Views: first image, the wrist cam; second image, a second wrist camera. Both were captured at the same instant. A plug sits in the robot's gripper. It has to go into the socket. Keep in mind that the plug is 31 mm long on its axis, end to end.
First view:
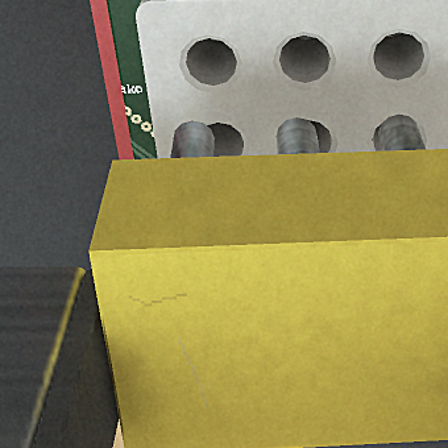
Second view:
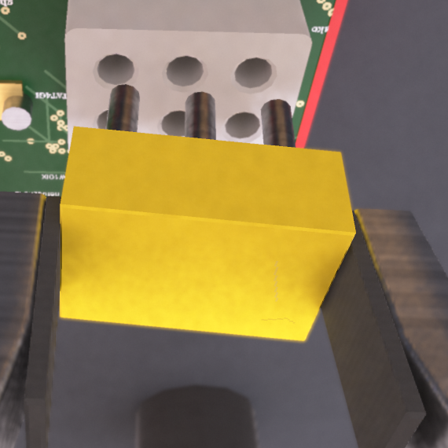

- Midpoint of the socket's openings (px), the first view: (306, 104)
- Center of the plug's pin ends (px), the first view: (297, 179)
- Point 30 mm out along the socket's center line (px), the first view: (303, 238)
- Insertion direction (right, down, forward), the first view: [0.00, -0.55, 0.84]
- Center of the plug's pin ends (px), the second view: (195, 132)
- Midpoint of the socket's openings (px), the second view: (181, 101)
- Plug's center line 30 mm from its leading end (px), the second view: (194, 276)
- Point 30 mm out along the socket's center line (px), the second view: (192, 226)
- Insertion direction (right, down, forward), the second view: [0.00, -0.75, 0.66]
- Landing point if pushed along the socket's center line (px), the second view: (190, 84)
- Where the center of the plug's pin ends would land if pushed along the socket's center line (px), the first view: (298, 129)

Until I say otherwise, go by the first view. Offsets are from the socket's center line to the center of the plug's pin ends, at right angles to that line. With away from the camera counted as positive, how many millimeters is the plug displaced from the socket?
3.8 mm

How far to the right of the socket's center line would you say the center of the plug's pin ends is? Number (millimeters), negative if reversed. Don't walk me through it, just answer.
-0.9

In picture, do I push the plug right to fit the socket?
Yes

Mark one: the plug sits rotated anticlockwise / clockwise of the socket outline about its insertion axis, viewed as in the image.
clockwise

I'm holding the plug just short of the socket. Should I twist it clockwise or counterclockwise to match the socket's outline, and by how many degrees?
Counterclockwise, 2 degrees.

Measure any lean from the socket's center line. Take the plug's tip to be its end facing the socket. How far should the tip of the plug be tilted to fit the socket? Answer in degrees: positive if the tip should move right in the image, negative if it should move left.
+4°

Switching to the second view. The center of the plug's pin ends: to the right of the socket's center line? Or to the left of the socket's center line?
Right

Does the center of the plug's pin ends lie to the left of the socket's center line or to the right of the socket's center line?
Right
